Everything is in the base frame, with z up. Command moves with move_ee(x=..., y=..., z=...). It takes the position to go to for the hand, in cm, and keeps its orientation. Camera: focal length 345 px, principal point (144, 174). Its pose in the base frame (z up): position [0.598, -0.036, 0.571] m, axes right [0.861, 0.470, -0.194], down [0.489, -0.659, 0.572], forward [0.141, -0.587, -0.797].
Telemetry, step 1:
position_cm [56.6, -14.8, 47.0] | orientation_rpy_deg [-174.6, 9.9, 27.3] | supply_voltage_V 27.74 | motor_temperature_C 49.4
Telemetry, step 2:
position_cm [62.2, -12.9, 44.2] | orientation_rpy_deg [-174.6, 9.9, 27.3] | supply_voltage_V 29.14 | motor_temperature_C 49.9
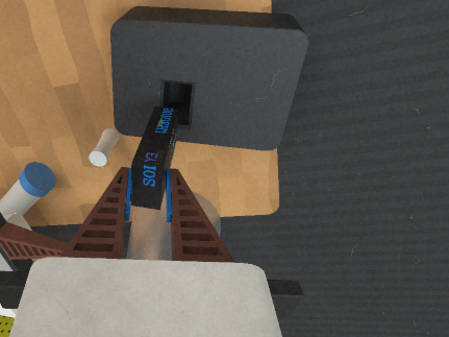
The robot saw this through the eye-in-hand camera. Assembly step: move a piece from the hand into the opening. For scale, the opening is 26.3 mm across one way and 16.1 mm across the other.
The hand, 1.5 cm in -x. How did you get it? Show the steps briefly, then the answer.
Now at [62.2, -12.9, 44.2]
Move by [-1.5, 0.0, 0.0]
x: 62.2 - 1.5 = 60.7
y: -12.9 + 0.0 = -12.9
z: 44.2 + 0.0 = 44.2
Answer: move_ee(x=60.7, y=-12.9, z=44.2)
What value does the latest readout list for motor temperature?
49.9 C
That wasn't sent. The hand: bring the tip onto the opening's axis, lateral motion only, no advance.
move_ee(x=62.2, y=-12.0, z=44.2)
